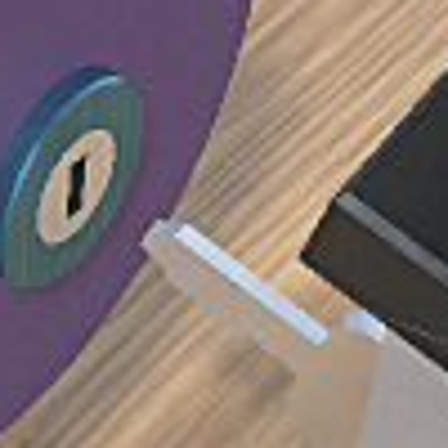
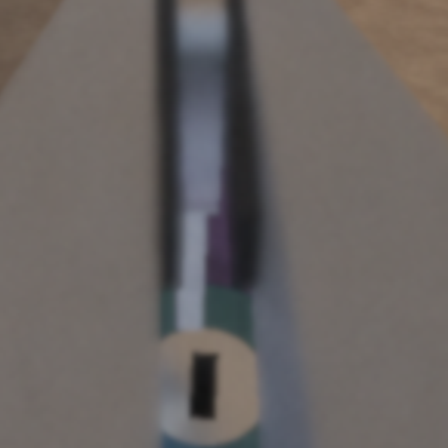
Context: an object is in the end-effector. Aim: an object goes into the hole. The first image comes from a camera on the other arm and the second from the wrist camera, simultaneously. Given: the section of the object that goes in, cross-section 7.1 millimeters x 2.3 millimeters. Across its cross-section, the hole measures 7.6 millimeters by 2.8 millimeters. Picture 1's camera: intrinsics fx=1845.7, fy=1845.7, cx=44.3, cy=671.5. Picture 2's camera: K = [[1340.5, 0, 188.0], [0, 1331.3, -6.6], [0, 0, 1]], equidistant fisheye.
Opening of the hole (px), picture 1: (76, 187)
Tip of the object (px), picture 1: (149, 232)
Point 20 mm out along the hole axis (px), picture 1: (228, 276)
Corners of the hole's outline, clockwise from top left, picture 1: (70, 165), (86, 152), (82, 208), (66, 221)
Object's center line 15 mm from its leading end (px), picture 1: (260, 317)
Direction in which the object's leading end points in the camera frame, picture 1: [-0.78, -0.62, 0.07]
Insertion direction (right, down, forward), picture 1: [-0.78, -0.54, 0.32]
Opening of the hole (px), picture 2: (203, 385)
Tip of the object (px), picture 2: (188, 322)
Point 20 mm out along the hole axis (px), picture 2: (223, 292)
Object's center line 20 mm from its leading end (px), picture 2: (192, 169)
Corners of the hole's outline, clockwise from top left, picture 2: (191, 351), (218, 353), (216, 420), (187, 418)
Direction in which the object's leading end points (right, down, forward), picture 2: [-0.02, 0.83, 0.56]
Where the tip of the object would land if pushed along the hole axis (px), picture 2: (181, 359)
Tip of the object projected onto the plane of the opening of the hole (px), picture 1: (88, 196)
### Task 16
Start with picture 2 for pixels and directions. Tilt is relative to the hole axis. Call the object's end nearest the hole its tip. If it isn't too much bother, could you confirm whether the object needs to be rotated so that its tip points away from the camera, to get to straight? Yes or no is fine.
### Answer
Yes
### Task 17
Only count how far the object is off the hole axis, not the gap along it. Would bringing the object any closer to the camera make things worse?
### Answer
No
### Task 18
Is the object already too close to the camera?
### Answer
No
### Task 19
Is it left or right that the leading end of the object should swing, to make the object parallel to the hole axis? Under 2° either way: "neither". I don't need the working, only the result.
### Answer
Left
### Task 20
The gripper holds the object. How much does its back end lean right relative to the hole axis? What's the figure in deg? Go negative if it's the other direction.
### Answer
-6
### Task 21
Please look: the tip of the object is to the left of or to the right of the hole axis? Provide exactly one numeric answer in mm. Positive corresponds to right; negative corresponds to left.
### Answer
-2.7
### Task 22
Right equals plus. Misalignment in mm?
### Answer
-2.7 mm
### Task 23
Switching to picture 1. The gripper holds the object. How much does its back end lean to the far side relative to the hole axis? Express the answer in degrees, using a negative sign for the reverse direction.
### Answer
13
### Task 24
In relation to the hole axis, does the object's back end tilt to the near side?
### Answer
No
